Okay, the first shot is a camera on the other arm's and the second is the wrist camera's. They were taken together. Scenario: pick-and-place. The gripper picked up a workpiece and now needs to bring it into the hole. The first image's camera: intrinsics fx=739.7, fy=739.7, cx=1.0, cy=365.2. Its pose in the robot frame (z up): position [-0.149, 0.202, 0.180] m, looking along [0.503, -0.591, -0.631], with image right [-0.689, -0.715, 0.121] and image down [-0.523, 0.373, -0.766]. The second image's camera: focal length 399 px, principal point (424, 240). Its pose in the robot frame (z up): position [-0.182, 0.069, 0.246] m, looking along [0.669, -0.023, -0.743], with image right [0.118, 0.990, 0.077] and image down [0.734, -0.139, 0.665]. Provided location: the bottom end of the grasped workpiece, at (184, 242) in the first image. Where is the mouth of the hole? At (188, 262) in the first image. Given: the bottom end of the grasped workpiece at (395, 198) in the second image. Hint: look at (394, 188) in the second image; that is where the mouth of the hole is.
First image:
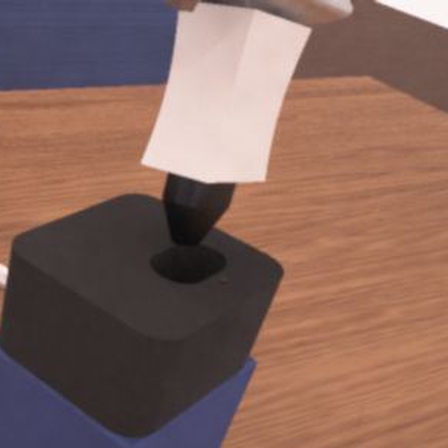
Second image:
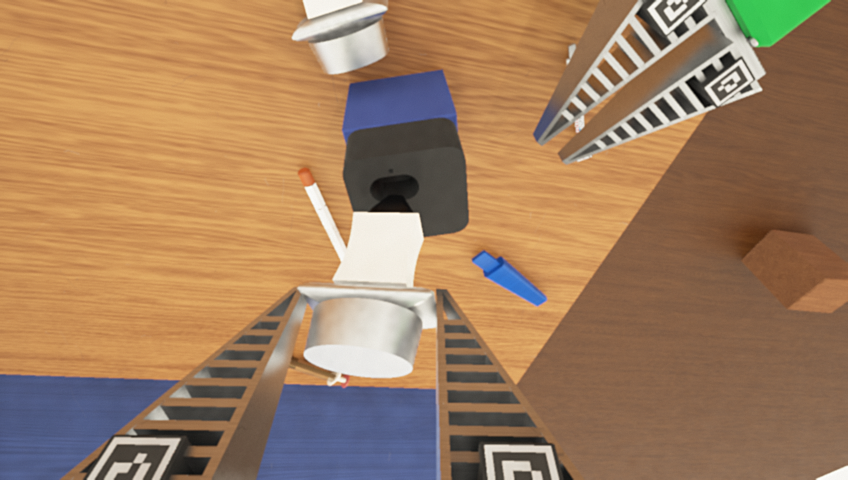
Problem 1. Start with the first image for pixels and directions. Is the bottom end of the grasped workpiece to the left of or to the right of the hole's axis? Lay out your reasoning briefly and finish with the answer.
Tip at (184, 242), hole at (188, 262)
Gap along the axis ≈ 4.2 mm
Pushed straight in, it lands at (180, 257)
Its miss has a component of 9.5 px to the left
Scale that way ≈ 4.19 px/mm
Offset = 9.5 / 4.19 = 2.3 mm
Answer: left

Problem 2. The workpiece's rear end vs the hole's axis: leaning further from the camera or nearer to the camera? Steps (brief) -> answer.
If it were straight, the workpiece would be seen about 63° from end-on
It's seen about 78° from end-on
Its rear end leans 78 - 63 = 15° further from the camera, so its tip points nearer to the camera
Answer: further

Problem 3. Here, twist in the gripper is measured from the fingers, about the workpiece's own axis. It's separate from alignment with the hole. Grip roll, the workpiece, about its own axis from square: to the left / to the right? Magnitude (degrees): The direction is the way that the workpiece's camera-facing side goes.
7° right

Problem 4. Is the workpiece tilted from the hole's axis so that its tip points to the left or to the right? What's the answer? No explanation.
right

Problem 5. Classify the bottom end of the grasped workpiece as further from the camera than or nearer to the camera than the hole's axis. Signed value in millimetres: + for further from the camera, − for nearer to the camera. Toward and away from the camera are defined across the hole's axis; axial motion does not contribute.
1.0

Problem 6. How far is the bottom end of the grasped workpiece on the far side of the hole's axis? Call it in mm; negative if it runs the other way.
1.0
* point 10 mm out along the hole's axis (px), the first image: (200, 225)
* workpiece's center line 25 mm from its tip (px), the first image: (214, 136)
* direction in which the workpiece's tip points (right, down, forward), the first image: [-0.17, 0.90, 0.40]
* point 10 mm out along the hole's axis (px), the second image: (395, 201)
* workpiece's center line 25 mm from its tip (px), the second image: (385, 241)
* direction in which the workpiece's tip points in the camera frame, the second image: [0.13, -0.78, 0.61]
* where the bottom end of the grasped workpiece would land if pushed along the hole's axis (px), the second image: (395, 193)

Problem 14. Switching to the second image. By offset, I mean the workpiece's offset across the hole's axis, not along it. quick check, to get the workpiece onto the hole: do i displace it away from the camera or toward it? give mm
toward the camera, 2.4 mm

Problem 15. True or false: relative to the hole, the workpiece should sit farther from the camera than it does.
False

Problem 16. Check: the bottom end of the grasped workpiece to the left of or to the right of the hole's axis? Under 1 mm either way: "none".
none
